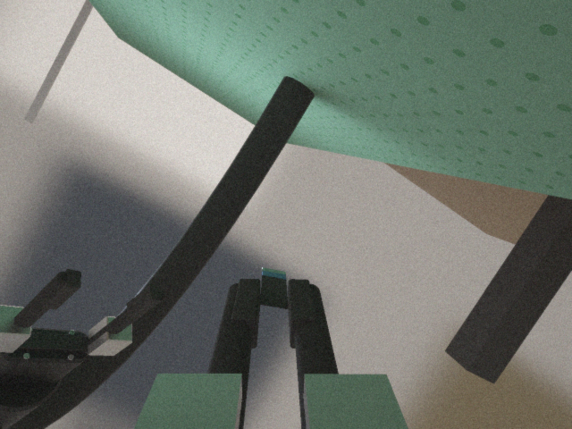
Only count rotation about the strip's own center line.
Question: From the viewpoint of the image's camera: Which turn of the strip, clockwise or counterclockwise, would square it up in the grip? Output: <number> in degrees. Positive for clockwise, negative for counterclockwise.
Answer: -11
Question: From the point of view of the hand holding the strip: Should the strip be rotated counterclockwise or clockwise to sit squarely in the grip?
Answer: Counterclockwise
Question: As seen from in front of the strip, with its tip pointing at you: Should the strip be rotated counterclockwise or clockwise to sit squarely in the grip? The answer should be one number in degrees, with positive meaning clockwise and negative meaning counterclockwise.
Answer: 11
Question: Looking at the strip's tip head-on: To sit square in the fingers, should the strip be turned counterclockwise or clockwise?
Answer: Clockwise
